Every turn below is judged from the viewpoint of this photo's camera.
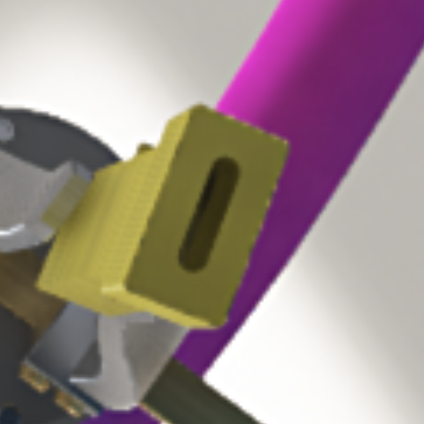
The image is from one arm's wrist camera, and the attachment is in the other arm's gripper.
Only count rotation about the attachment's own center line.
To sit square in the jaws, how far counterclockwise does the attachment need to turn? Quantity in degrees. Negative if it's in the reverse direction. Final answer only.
-14.4
